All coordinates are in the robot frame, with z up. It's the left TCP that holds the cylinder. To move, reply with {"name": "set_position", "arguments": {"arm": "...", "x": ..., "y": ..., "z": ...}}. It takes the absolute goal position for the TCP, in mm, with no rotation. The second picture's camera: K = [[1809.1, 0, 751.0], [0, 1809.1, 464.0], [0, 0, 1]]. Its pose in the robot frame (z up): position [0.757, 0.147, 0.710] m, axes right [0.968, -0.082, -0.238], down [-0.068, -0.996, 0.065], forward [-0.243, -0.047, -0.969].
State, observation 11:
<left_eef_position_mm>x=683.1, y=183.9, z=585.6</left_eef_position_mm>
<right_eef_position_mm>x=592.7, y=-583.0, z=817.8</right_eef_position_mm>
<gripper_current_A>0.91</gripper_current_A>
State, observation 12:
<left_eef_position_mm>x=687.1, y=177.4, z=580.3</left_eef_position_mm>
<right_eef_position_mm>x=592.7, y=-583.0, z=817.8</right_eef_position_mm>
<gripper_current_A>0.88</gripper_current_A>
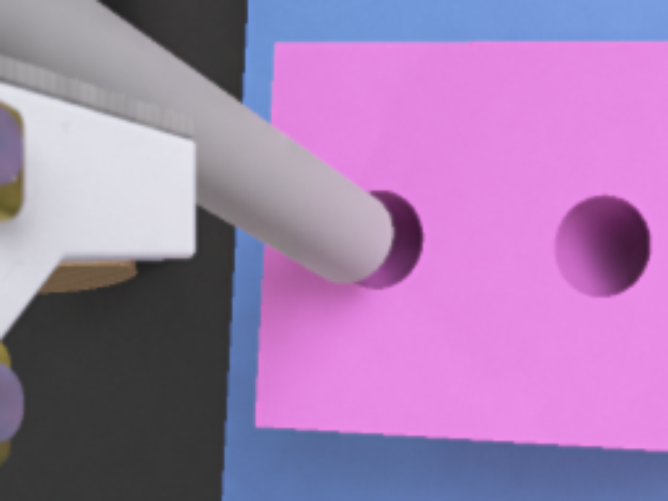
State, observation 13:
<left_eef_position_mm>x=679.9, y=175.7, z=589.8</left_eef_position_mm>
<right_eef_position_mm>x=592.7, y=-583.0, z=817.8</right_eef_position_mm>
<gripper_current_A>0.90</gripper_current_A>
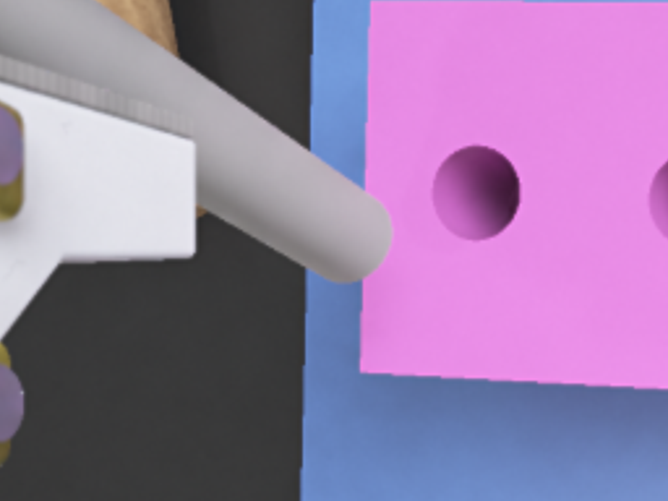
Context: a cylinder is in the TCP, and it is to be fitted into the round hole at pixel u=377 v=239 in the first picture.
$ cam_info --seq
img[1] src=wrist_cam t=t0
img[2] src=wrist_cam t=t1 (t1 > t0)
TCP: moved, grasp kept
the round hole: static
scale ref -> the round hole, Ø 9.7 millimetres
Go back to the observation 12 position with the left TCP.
{"name": "set_position", "arguments": {"arm": "left", "x": 687.1, "y": 177.4, "z": 580.3}}
